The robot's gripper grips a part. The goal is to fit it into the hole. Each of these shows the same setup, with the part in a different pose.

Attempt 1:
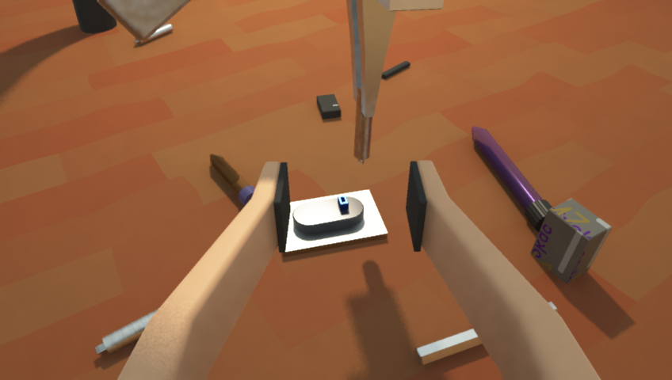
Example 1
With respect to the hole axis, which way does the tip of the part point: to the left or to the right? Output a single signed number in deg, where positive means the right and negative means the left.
-1

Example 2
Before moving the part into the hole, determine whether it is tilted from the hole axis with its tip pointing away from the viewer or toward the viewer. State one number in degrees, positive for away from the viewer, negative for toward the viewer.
-6
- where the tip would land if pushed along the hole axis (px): (359, 196)
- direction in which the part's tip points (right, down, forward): [-0.02, 0.81, 0.59]

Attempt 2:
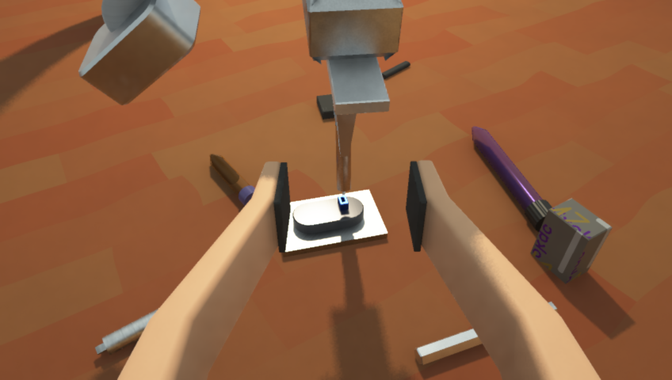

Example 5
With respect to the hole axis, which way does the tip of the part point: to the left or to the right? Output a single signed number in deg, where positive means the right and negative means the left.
1

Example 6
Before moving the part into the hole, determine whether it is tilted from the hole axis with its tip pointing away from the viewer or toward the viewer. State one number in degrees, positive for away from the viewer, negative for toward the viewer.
-7
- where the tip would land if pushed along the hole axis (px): (343, 201)
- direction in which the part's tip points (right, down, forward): [0.02, 0.82, 0.57]

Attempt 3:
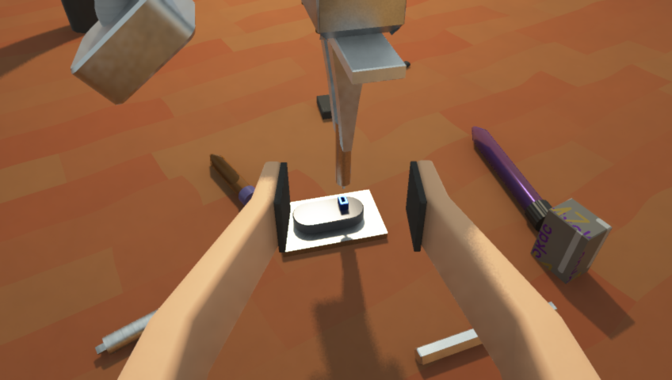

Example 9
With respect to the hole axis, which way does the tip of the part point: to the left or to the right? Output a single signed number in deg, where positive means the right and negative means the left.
0

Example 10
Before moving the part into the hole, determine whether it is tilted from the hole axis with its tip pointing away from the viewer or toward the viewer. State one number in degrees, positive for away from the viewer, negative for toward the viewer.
0
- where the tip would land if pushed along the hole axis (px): (343, 199)
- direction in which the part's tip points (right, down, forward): [0.01, 0.74, 0.67]

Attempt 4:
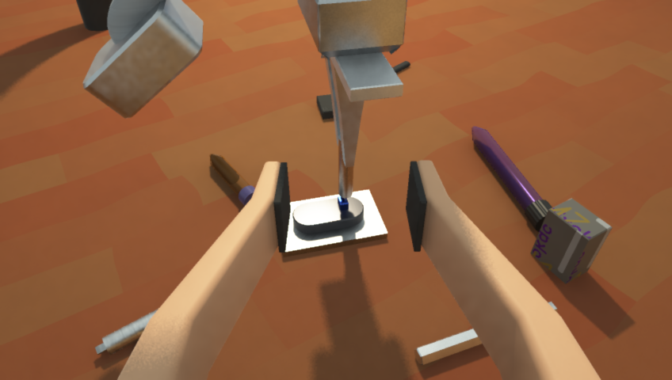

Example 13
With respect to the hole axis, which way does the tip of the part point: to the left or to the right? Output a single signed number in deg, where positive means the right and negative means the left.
0

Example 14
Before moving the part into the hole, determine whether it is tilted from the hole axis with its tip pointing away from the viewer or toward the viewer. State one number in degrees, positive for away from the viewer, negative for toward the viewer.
2
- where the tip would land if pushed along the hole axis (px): (345, 199)
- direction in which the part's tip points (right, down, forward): [0.00, 0.72, 0.70]

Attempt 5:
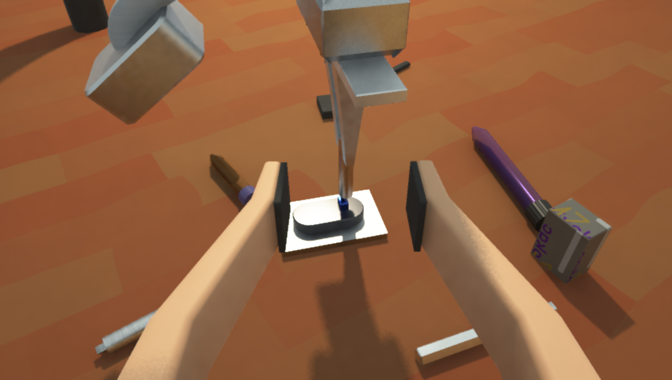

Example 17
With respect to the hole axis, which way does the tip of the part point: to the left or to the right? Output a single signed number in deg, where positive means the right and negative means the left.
0

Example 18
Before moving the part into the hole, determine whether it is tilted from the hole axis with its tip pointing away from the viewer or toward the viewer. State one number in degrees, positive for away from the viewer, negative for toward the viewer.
0
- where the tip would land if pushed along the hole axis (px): (345, 198)
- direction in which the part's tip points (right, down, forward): [0.01, 0.74, 0.67]

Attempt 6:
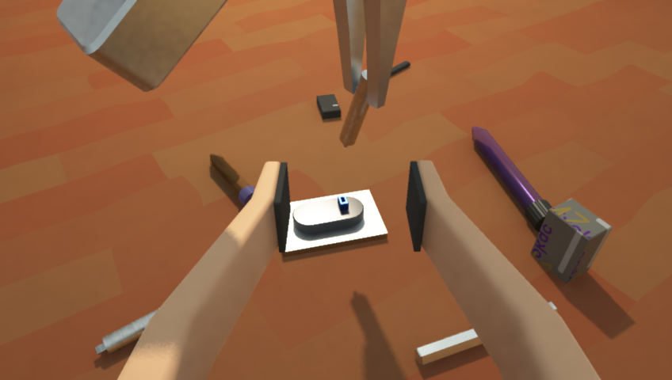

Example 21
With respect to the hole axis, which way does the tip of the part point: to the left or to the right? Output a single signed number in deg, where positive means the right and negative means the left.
-15

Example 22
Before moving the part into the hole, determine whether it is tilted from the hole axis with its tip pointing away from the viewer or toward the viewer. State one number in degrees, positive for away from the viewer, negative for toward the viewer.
7
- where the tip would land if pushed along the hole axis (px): (344, 202)
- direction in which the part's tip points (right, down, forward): [-0.25, 0.64, 0.73]
